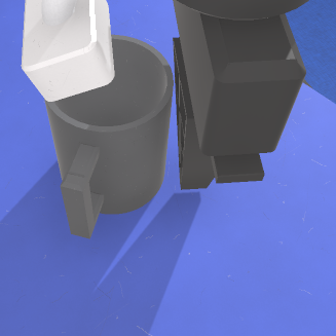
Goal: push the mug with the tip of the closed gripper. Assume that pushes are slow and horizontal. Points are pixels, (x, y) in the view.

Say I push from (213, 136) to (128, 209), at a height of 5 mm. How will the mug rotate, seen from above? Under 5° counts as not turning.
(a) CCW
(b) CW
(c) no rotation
b
